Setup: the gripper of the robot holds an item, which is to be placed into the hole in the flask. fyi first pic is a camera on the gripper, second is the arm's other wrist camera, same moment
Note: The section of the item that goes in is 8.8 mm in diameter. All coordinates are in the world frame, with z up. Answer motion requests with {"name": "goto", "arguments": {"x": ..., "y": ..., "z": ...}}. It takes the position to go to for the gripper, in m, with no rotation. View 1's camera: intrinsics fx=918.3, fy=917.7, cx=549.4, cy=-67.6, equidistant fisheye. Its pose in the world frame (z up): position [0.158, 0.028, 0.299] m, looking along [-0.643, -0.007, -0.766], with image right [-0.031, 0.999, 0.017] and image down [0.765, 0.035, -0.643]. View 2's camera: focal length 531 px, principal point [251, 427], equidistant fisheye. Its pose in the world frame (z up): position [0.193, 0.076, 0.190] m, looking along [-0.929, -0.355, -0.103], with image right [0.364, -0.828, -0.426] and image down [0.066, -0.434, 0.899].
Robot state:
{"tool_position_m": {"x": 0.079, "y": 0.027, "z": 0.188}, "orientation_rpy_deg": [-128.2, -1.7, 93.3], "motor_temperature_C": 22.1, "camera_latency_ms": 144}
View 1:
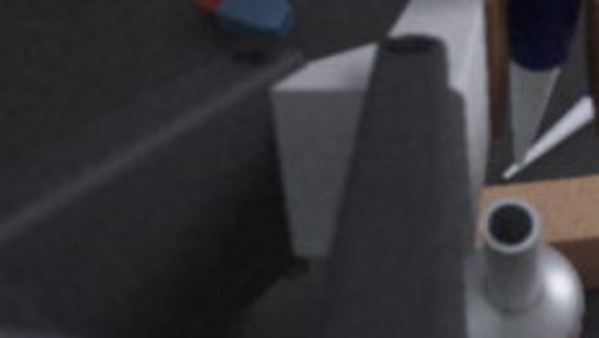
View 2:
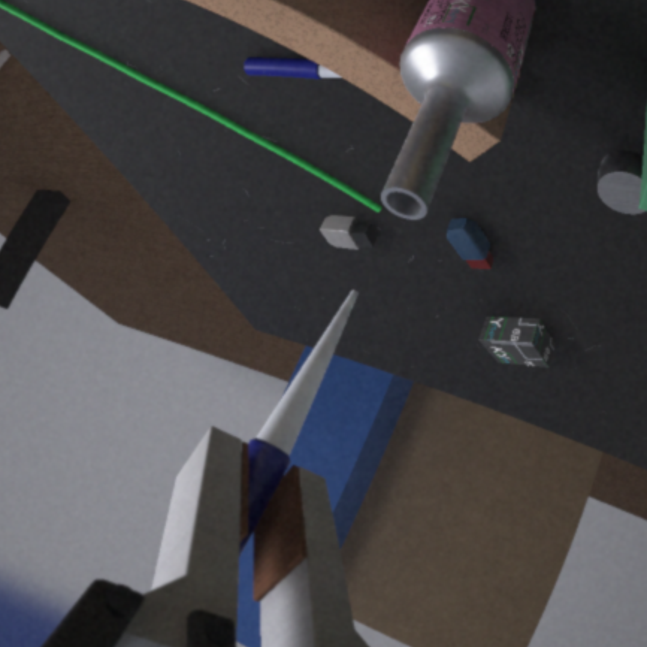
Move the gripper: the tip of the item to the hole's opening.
{"name": "goto", "arguments": {"x": 0.080, "y": 0.025, "z": 0.156}}

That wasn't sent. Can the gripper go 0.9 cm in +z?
{"name": "goto", "arguments": {"x": 0.079, "y": 0.027, "z": 0.197}}

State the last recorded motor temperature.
22.1 C
